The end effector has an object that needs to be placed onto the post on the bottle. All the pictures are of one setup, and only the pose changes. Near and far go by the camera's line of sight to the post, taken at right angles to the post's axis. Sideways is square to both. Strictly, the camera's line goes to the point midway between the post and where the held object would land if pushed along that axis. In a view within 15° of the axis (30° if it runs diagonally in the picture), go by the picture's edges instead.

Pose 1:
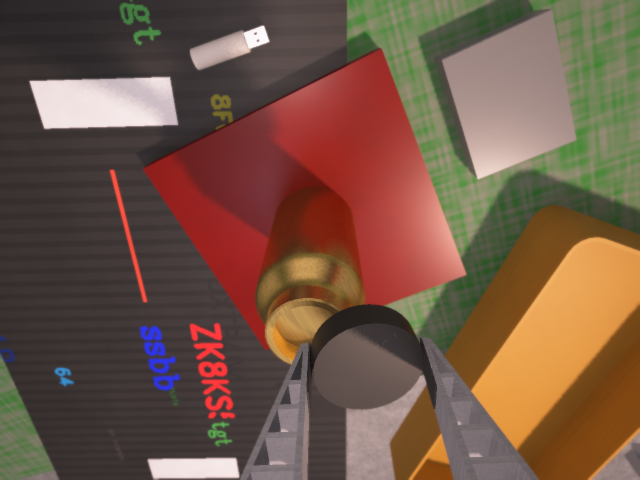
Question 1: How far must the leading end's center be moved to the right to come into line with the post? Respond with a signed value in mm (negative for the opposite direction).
-21.6
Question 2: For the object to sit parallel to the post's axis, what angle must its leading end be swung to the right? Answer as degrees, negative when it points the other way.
7
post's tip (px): [308, 335]
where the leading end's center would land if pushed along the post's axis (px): [360, 332]

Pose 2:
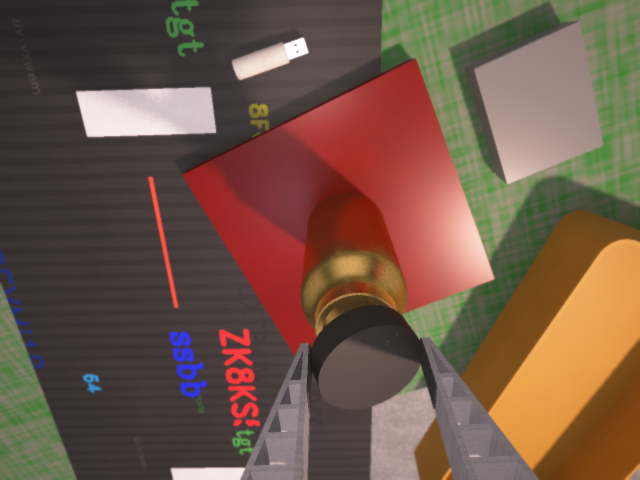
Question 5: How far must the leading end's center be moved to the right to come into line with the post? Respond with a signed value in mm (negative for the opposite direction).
-0.2
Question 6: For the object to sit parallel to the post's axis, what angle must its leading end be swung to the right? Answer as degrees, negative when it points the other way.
16
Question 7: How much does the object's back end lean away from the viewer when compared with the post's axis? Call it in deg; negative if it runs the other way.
8
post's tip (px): [357, 330]
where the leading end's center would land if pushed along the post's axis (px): [357, 325]

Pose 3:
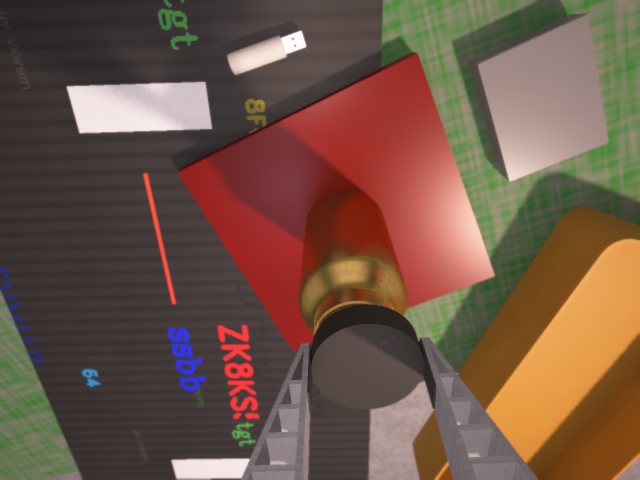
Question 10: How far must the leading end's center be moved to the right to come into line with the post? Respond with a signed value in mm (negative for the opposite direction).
-2.7
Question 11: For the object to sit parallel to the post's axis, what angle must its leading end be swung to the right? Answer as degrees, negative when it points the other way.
0
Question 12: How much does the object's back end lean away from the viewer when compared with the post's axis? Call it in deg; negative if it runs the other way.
0
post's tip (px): [356, 337]
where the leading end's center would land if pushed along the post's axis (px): [362, 329]

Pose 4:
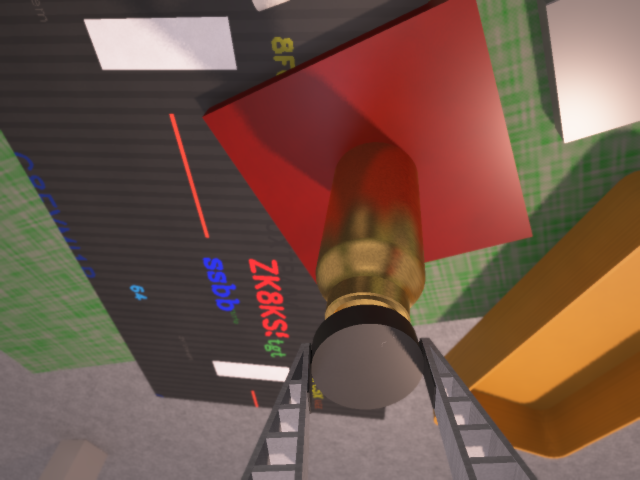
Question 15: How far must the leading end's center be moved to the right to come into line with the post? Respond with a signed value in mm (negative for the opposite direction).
0.3
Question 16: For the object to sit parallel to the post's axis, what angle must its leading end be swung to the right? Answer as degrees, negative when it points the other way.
7
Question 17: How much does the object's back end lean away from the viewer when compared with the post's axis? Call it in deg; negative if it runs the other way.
-15
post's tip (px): [366, 322]
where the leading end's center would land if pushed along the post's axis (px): [366, 315]

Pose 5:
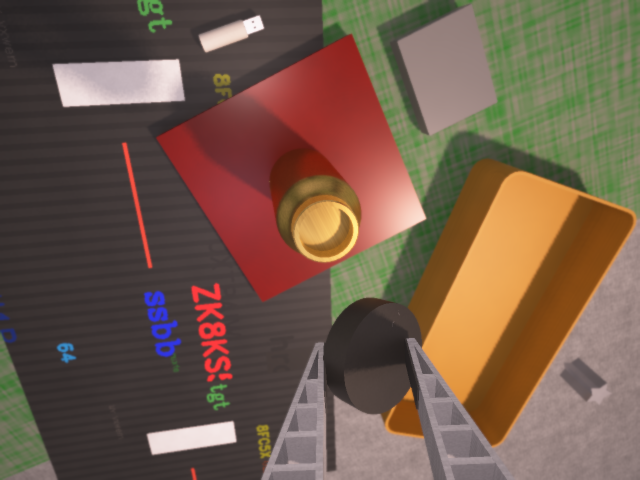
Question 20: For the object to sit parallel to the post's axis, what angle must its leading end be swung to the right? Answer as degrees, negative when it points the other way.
33
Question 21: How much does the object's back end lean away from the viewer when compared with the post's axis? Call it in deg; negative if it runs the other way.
-2
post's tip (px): [326, 232]
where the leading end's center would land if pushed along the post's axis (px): [329, 265]

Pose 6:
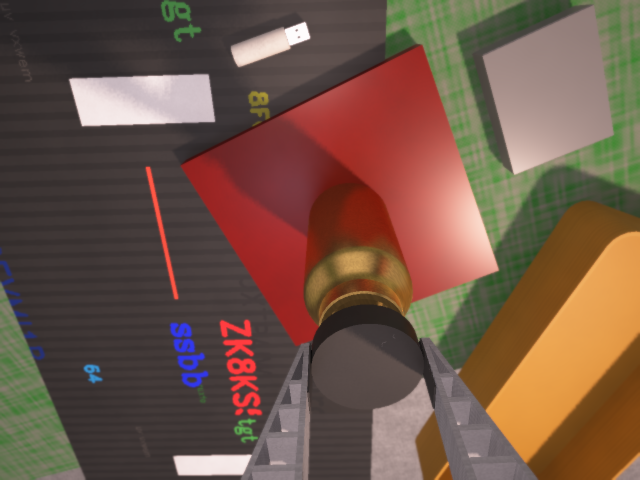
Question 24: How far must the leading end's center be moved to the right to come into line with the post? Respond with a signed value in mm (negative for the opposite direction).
0.0
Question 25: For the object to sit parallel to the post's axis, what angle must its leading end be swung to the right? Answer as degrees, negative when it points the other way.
0
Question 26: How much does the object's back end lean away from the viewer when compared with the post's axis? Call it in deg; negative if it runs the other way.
0
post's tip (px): [362, 328]
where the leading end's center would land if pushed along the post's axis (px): [362, 328]

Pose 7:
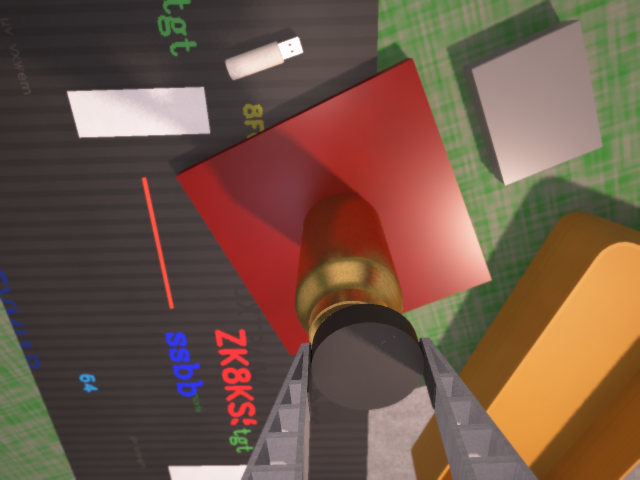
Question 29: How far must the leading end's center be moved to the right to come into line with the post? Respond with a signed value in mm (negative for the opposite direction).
-4.7
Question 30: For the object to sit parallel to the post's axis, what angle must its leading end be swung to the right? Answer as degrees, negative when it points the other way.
0
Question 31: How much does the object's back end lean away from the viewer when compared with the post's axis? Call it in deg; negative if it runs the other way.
0
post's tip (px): [351, 338]
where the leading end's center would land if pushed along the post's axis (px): [362, 329]

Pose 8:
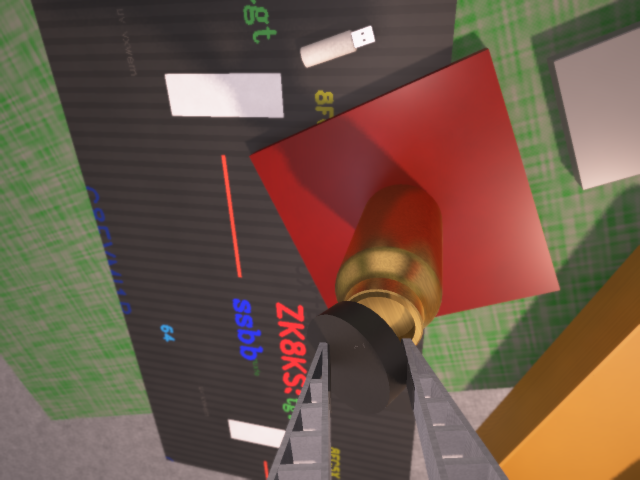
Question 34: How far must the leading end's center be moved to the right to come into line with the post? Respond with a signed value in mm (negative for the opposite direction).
4.0
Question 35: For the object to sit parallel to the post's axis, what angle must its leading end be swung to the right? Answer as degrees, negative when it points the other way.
-30
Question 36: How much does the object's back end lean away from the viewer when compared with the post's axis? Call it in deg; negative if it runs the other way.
6
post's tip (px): [380, 325]
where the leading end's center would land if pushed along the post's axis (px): [372, 317]
